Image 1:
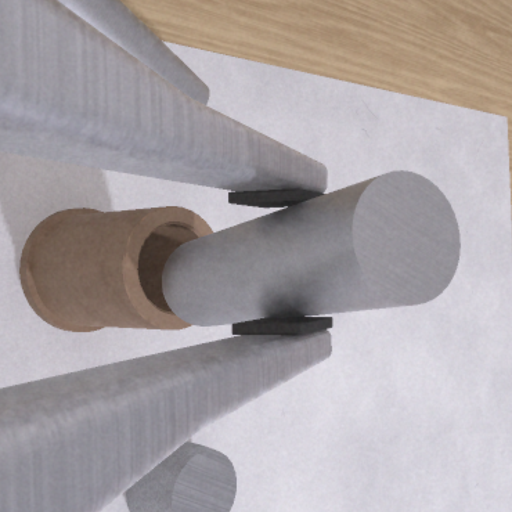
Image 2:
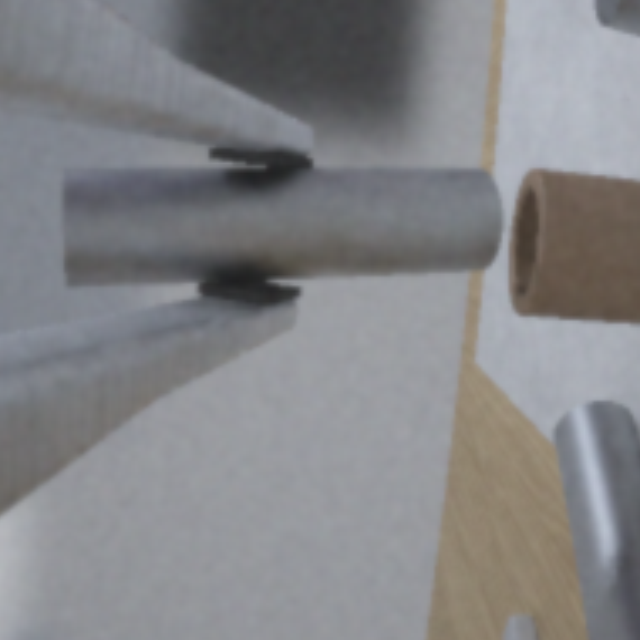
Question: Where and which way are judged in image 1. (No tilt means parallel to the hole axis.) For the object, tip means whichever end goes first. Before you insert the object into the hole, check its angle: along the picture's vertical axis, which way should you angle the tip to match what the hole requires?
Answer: Up
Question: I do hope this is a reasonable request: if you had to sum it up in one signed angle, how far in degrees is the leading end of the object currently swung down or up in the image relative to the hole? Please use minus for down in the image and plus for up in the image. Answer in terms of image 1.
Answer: -5°
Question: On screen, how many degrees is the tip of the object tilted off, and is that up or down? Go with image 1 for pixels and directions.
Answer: 5°, down
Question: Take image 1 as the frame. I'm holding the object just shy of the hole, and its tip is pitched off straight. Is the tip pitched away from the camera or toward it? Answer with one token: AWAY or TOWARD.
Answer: AWAY
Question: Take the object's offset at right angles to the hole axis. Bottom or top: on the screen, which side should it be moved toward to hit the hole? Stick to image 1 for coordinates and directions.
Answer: top
